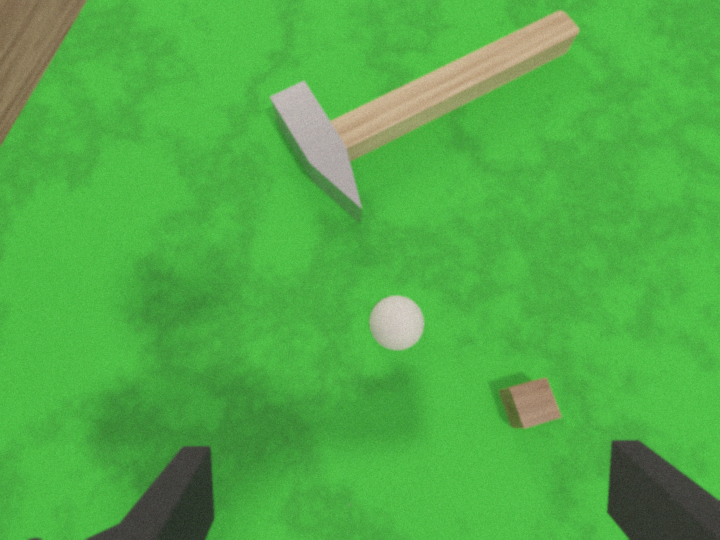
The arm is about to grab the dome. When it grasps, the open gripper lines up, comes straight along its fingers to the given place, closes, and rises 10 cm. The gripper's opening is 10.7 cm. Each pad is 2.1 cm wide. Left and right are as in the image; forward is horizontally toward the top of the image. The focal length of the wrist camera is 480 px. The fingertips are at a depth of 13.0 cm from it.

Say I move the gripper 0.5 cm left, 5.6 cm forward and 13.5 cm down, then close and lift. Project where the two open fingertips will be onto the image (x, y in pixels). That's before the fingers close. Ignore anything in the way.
[279, 347] and [466, 344]

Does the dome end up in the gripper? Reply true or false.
false

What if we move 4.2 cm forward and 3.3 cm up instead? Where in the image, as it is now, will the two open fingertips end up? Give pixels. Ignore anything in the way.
[188, 301] and [653, 296]

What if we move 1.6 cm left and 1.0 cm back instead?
[148, 526] and [554, 519]
